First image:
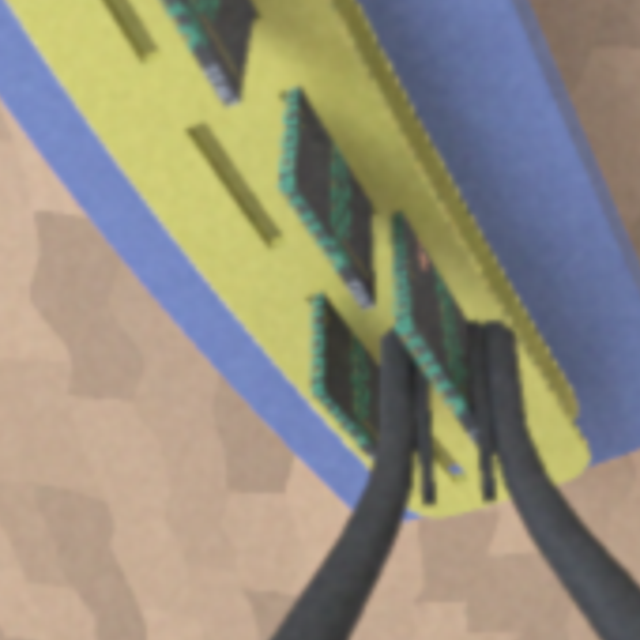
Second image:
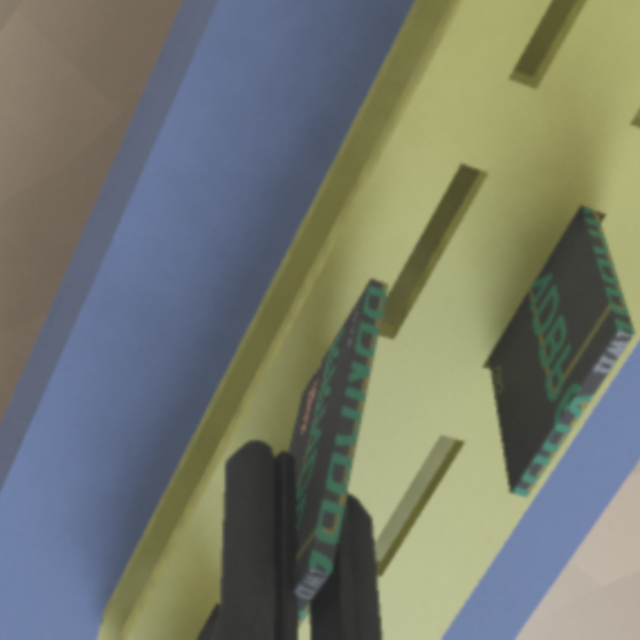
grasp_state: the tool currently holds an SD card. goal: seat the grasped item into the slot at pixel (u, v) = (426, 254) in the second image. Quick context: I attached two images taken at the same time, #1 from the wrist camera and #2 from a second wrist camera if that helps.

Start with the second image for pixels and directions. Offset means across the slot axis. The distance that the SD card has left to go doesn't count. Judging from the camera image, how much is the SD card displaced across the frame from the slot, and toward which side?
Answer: 9.8 mm toward the left

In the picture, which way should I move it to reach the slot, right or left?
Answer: right

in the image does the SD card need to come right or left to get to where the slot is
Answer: right

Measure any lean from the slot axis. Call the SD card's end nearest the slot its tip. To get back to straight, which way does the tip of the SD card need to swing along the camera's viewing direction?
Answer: Away from the camera

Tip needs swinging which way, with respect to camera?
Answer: Away from the camera.

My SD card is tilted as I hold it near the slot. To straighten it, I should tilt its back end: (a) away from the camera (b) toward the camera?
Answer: b

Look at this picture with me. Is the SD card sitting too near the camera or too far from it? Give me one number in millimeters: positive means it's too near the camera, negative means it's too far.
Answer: -8.5 mm

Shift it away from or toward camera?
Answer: Toward

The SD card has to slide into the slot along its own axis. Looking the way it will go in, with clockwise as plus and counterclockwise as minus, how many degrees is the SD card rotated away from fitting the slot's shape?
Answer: -3.2°

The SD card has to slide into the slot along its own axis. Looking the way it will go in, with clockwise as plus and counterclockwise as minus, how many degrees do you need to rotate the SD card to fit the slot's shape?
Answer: +3.2°

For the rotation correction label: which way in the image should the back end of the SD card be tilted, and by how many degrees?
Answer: Right, 11.9°

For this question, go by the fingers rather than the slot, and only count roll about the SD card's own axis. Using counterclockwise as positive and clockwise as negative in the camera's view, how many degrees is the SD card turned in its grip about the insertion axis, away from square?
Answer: +24.6°

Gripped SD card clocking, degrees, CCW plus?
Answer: +24.6°
